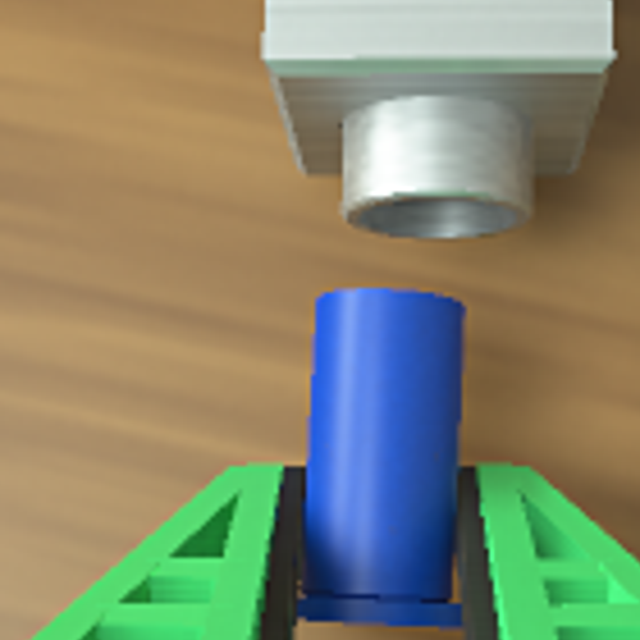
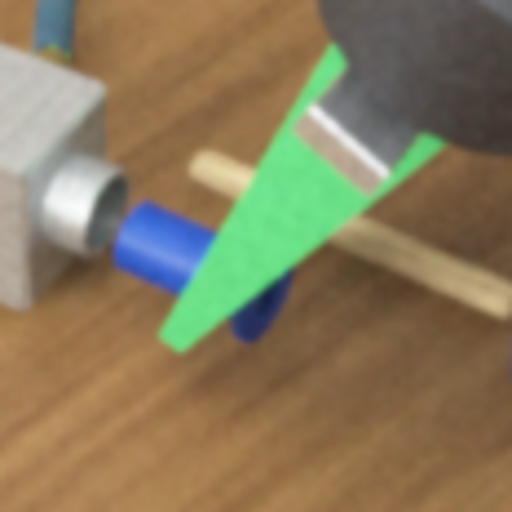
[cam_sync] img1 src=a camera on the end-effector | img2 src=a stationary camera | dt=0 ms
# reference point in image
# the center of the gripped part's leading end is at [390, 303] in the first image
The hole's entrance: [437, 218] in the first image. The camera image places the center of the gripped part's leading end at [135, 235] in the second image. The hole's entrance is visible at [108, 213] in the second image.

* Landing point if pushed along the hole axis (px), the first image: [390, 214]
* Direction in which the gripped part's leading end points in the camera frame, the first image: [0.05, -0.99, 0.09]
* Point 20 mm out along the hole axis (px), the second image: [203, 252]
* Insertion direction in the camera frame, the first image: [0.00, -1.00, 0.09]
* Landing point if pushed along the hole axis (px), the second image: [96, 219]
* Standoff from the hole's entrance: 8.2 mm
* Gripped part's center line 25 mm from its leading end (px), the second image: [252, 289]

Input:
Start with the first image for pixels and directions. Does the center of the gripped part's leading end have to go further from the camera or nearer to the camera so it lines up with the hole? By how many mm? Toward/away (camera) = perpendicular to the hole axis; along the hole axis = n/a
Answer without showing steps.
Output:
Further, 1.8 mm

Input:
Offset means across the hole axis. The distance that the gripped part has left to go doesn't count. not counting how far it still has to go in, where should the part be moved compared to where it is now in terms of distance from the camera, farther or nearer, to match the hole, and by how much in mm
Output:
farther, 1.8 mm
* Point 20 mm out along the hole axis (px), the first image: [438, 438]

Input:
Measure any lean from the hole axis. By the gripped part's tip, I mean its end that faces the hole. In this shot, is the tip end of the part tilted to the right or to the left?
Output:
It's tilted to the right.
